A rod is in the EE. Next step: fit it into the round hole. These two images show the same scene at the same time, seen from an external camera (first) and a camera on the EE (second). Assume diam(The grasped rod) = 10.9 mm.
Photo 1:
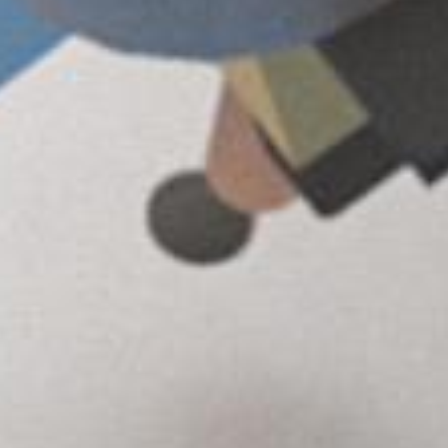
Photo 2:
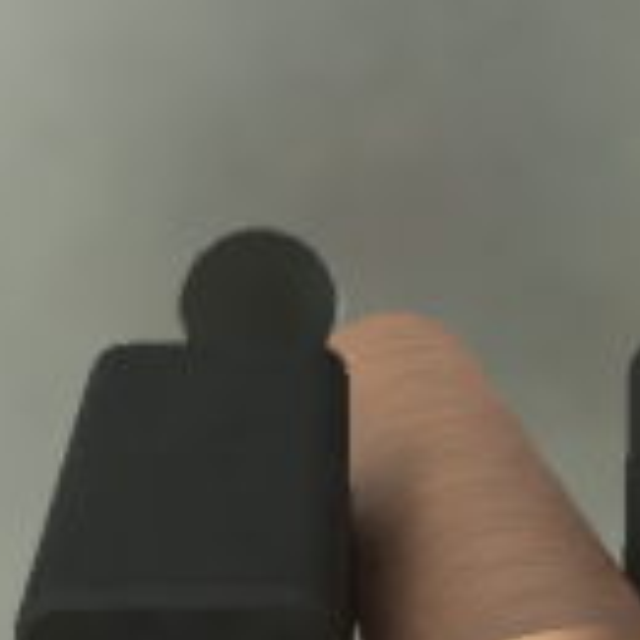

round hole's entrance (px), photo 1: [201, 216]
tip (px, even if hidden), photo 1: [257, 167]
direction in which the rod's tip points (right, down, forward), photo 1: [-0.11, 0.33, 0.94]
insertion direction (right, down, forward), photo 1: [-0.08, 0.39, 0.92]
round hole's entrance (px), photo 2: [258, 308]
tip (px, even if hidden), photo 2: [393, 400]
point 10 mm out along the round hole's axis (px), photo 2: [255, 335]
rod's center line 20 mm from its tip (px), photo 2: [435, 492]
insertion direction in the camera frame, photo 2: [-0.06, -0.08, 0.99]
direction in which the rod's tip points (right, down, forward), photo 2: [-0.13, -0.09, 0.99]
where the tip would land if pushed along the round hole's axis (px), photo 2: [379, 322]
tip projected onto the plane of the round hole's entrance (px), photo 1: [238, 283]

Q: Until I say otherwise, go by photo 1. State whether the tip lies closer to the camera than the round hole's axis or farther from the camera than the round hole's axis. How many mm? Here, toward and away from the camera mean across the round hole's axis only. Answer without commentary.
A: 7 mm closer

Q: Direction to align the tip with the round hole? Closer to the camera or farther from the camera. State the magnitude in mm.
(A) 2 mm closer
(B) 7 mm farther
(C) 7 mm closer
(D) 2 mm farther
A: B

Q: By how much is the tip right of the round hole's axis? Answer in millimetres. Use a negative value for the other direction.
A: 5

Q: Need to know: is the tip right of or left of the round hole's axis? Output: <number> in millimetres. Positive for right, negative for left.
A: 5

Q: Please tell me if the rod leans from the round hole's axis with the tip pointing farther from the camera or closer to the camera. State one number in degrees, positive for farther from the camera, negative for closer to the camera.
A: 3.1

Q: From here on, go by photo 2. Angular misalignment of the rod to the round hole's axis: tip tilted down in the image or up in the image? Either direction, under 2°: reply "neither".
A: neither
